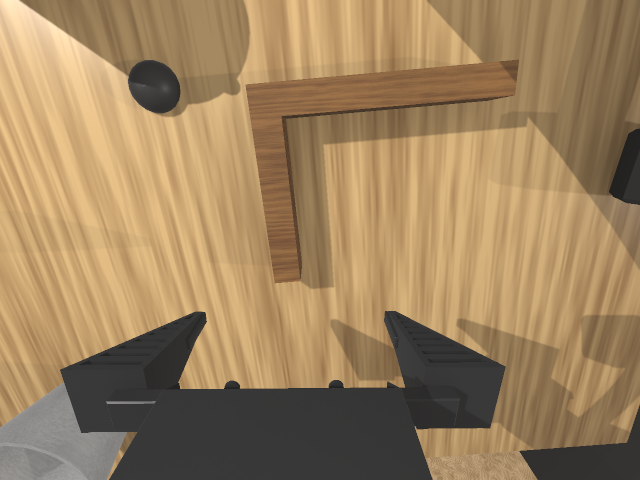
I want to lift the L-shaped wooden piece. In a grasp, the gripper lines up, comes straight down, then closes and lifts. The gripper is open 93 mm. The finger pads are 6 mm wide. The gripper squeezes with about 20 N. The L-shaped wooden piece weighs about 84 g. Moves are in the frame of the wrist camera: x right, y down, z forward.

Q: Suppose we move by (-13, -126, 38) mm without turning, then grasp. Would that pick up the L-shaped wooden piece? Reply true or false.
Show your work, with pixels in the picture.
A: Open fingertips: (207, 107) and (351, 108)
Their height above the table: 8 mm
Way in: a finger hits the L-shaped wooden piece at (357, 109).
Answer: false

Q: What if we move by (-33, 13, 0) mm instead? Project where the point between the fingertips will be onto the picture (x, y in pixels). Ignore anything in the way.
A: (232, 340)

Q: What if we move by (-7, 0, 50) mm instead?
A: (291, 298)

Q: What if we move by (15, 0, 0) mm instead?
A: (325, 316)

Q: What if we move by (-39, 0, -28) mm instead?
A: (199, 332)

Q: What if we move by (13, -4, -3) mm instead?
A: (320, 309)

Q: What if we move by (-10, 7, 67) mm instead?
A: (289, 303)

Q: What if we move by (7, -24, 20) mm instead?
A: (309, 266)

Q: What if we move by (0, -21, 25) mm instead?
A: (299, 271)
